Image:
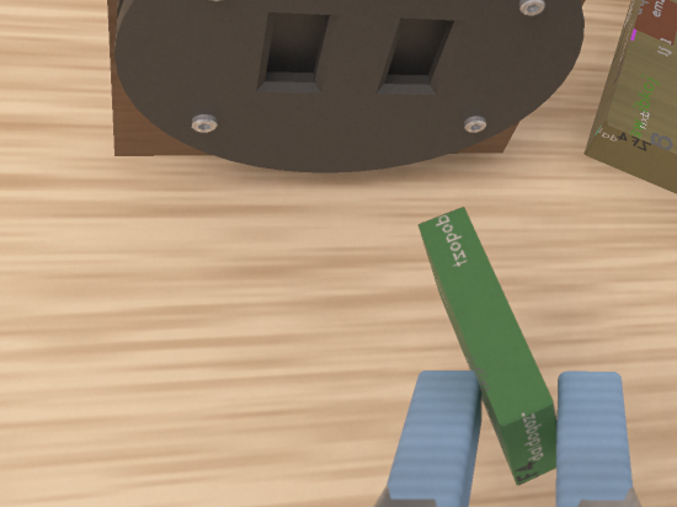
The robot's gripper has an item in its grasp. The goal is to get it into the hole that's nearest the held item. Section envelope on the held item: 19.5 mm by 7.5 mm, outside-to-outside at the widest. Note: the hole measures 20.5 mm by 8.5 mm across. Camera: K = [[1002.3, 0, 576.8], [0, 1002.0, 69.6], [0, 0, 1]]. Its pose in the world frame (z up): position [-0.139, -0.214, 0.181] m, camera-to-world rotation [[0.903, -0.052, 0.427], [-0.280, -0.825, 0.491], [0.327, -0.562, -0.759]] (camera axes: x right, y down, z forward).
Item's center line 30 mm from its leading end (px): (519, 411)
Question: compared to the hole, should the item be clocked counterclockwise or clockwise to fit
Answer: clockwise
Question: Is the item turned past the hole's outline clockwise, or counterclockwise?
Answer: counterclockwise
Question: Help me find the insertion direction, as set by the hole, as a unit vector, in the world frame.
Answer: [0.09, 1.00, 0.00]
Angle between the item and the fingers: 39°
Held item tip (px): (450, 250)
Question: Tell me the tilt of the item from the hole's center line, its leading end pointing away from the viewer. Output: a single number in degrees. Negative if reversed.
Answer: 14
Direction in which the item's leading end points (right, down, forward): [-0.41, -0.63, 0.66]
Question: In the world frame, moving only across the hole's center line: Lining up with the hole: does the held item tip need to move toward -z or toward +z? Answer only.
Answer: +z
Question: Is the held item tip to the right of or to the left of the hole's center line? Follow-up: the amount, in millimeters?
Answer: Right, 0.8 mm
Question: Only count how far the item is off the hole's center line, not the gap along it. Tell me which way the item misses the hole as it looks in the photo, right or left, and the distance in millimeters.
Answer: Right, 0.8 millimeters
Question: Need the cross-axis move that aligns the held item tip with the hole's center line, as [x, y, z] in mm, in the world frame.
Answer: [-1.3, 0.1, 1.6]
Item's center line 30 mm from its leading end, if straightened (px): (477, 442)
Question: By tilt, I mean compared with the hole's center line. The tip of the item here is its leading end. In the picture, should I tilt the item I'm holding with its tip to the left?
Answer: No
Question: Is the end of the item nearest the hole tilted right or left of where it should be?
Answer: left
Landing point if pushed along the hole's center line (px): (424, 64)
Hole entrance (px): (419, 58)
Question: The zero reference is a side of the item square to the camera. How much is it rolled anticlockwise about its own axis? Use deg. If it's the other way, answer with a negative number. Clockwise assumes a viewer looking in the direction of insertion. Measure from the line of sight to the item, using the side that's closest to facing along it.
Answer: -4
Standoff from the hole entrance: 36.1 mm
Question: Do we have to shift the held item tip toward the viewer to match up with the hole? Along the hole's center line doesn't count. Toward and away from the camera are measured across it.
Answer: Yes
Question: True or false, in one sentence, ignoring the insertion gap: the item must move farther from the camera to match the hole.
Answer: False, it must not move farther from the camera.
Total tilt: 18°
